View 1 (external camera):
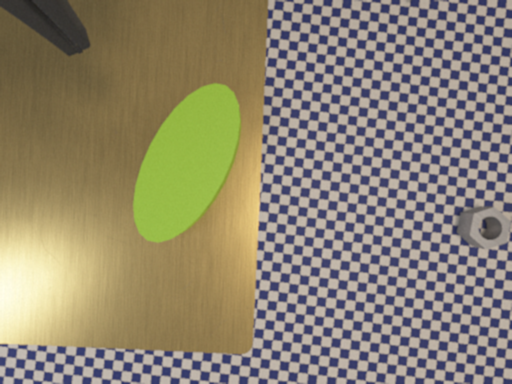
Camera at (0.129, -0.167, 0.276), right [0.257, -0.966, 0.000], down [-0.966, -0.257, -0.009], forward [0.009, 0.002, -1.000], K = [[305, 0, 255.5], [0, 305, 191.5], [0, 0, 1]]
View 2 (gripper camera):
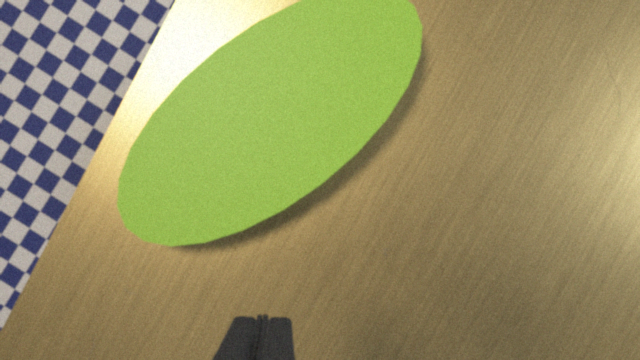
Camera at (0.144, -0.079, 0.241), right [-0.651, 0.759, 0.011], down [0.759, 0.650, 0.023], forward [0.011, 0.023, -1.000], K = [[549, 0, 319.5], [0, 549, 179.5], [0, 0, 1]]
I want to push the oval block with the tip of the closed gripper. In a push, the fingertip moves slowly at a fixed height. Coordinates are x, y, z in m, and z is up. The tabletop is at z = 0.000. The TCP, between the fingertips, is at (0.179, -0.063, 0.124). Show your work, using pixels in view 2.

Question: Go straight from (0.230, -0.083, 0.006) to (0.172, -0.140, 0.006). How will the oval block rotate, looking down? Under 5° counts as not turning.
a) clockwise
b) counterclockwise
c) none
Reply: Center of mass: (271, 119)
Path: (176, 312) to (162, 123)
Looking along the push, its line passes 0.047 m left of the center of mass.
Pushing on the left turns it clockwise.
Answer: a
